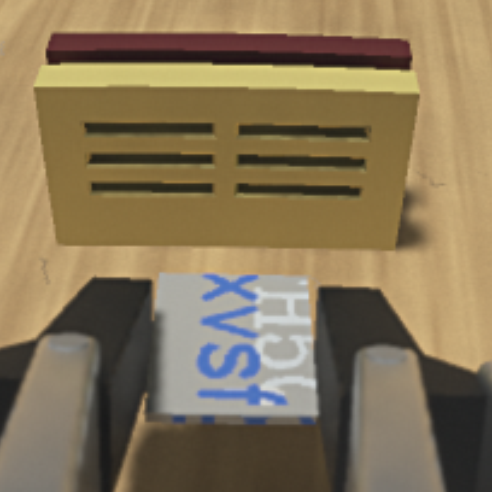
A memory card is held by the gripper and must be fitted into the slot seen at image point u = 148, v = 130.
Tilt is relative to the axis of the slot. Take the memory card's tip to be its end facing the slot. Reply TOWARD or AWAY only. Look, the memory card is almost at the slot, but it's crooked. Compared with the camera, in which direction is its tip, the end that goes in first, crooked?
AWAY
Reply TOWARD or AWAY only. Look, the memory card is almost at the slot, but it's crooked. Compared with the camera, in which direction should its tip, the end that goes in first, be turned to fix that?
TOWARD
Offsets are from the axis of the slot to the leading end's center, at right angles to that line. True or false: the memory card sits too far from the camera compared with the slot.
True
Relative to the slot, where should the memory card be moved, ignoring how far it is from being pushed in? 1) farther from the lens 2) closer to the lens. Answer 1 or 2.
2
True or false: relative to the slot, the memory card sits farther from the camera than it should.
True
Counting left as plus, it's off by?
-17 mm
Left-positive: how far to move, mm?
17 mm
